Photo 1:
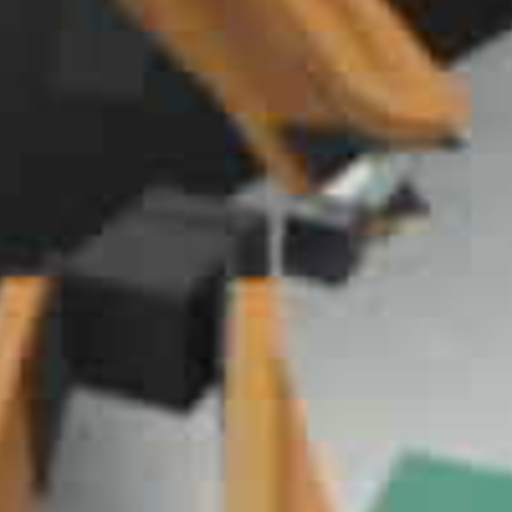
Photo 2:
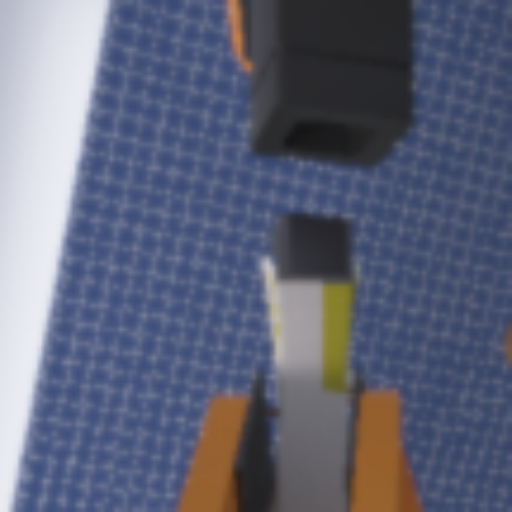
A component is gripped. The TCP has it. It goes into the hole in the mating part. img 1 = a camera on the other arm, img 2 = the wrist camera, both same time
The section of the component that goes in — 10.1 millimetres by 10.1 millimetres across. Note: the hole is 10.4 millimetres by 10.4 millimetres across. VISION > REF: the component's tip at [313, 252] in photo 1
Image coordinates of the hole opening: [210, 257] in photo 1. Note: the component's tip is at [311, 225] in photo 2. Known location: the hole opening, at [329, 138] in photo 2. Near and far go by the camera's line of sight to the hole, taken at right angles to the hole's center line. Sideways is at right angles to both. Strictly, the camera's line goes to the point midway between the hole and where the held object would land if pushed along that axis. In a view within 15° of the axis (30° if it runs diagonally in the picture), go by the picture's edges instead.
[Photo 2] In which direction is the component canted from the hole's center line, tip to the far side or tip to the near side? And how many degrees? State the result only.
Far side, 1°
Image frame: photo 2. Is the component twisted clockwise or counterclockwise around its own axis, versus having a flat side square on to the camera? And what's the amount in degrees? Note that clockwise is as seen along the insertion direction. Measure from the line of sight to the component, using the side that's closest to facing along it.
Unclear from this view: somewhere between 26° clockwise and 3° counterclockwise. A closer look or another angle would help.
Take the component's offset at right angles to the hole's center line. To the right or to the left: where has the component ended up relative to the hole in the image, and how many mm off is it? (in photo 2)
To the left, 2.3 mm
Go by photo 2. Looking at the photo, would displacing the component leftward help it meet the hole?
No
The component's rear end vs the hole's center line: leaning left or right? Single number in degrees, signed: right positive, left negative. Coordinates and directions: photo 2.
+1
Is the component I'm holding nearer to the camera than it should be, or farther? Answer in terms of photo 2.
It's farther than it should be.
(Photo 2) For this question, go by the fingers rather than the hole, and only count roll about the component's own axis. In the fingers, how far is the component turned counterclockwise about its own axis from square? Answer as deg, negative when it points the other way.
-15
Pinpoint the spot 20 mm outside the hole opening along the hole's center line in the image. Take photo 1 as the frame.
[271, 195]
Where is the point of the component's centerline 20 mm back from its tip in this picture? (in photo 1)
[363, 192]
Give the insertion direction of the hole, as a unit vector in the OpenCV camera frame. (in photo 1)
[-0.38, 0.50, -0.77]
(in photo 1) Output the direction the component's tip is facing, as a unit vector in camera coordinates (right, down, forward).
[-0.37, 0.50, -0.78]
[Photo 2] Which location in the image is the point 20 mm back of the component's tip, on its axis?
[312, 374]
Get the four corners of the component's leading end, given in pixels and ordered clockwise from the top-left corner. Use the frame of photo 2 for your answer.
[279, 212], [353, 217], [340, 238], [270, 234]
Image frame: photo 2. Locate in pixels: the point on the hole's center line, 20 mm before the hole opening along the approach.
[328, 295]
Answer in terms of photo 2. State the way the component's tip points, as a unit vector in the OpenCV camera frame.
[-0.02, -0.99, 0.14]
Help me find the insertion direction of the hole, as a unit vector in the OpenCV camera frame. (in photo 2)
[-0.01, -0.99, 0.13]
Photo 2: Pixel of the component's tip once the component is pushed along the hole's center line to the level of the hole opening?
[311, 169]
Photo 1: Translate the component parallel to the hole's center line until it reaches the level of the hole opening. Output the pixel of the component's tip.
[290, 278]
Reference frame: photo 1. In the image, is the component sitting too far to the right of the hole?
Yes
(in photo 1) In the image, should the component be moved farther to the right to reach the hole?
No
